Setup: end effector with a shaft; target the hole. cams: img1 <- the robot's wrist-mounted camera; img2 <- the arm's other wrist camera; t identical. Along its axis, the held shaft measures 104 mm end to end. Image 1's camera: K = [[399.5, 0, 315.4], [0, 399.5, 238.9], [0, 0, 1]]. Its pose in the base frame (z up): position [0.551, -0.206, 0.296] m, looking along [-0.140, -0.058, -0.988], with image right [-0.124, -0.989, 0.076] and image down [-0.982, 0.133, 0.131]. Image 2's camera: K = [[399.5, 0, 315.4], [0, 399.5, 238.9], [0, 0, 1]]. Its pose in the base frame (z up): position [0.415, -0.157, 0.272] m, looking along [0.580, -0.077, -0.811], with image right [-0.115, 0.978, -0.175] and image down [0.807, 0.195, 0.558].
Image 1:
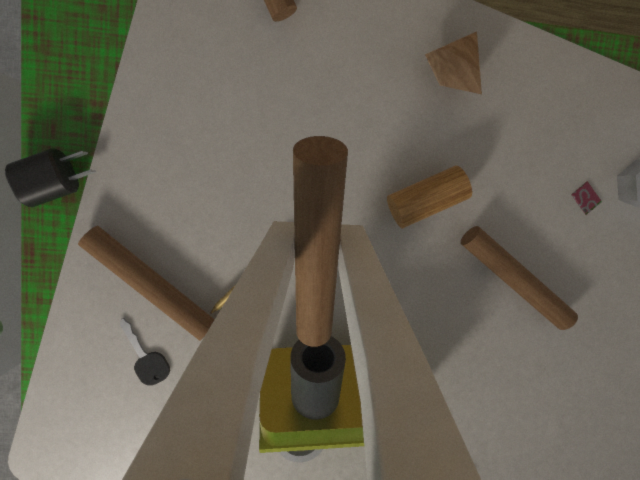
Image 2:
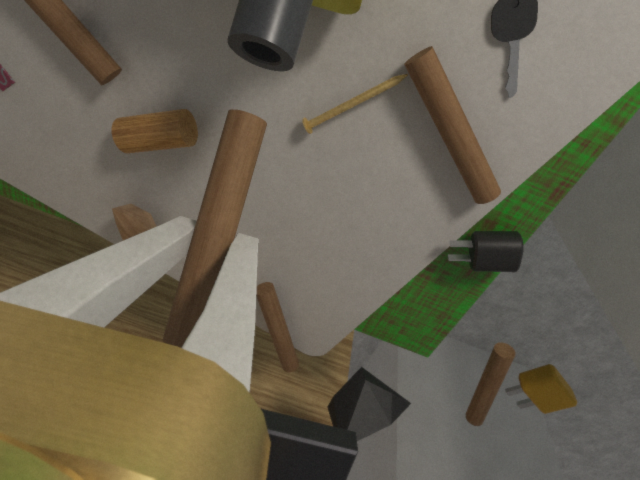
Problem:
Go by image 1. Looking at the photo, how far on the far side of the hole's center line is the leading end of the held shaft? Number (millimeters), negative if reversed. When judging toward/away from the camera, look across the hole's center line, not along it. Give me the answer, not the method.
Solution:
-3.4
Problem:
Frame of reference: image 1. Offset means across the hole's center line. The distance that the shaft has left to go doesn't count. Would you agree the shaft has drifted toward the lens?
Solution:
Yes
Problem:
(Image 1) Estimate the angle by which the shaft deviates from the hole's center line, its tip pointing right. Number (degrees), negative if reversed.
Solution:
1
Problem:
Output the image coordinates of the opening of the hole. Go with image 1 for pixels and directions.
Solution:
(318, 356)
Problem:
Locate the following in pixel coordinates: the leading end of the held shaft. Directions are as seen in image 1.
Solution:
(314, 330)
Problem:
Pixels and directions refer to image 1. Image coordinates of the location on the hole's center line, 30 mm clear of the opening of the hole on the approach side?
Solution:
(320, 325)
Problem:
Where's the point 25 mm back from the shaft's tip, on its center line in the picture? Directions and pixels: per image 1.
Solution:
(315, 300)
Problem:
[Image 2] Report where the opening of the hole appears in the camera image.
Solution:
(260, 53)
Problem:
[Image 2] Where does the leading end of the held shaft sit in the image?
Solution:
(247, 117)
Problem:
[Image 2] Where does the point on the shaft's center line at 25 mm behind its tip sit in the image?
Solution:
(232, 171)
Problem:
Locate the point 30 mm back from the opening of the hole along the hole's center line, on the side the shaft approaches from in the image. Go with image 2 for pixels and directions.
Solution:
(242, 117)
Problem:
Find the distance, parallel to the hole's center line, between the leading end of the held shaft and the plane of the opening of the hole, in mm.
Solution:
30.3 mm
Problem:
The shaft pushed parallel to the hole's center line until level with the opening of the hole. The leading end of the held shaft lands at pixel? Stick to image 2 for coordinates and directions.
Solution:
(267, 52)
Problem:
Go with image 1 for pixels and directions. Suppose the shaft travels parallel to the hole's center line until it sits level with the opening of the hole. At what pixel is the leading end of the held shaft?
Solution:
(312, 361)
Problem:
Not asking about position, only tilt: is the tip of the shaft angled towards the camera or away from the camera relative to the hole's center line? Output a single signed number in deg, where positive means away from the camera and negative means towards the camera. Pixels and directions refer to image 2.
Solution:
0
